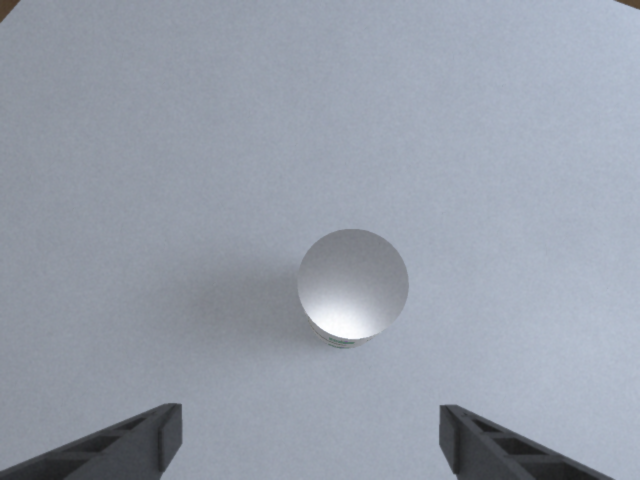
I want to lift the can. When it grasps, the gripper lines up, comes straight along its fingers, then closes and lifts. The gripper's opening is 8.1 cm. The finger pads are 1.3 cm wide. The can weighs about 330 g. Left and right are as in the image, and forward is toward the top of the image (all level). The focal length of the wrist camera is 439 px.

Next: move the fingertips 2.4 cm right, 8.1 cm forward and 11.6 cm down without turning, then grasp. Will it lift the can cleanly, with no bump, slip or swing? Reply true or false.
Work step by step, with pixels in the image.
Open fingertips: (292, 260) and (422, 260)
Their height above the table: 11.3 cm
Way in: clear.
The fingers overlap it by 1.2 cm from their tips.
Width at the pads: 6.4 cm
Once gripped, the pads press on it about 10° from head-on.
Weight: about 330 g
Center of mass: (348, 297)
The pads can hold that.
Answer: true

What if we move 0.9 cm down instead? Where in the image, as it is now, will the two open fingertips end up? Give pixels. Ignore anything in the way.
(191, 420) and (432, 421)

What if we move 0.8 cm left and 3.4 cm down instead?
(190, 413) and (397, 414)

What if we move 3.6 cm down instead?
(211, 412) and (416, 413)

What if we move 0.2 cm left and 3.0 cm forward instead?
(184, 327) and (425, 328)

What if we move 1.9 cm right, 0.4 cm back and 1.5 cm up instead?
(230, 446) and (521, 448)

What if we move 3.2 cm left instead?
(82, 423) and (336, 424)

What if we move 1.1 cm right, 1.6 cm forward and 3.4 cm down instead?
(240, 371) and (443, 372)
